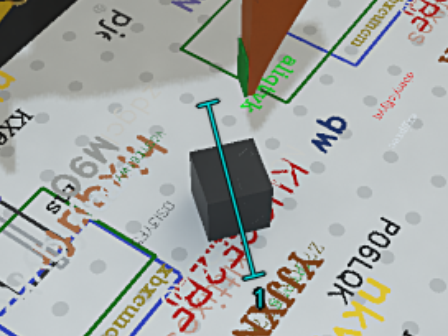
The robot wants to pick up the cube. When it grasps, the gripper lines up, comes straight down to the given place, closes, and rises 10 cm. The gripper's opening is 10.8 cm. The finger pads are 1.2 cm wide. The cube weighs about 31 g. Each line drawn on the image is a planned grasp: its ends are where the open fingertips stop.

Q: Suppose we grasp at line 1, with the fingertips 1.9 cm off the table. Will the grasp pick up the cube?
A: Yes
